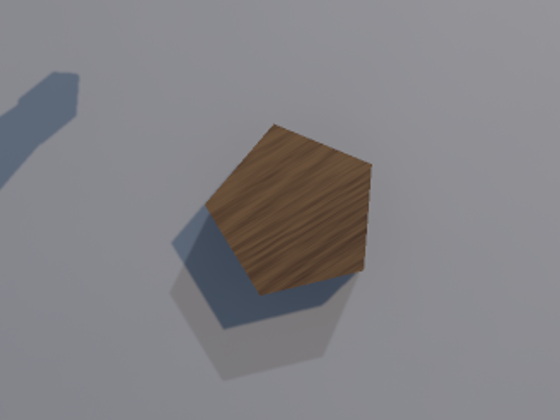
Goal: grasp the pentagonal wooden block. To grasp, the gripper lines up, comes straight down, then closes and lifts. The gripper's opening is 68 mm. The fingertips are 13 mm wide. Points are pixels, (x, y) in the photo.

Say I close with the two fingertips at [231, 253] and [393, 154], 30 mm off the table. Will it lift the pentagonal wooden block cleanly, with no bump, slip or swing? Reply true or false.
false
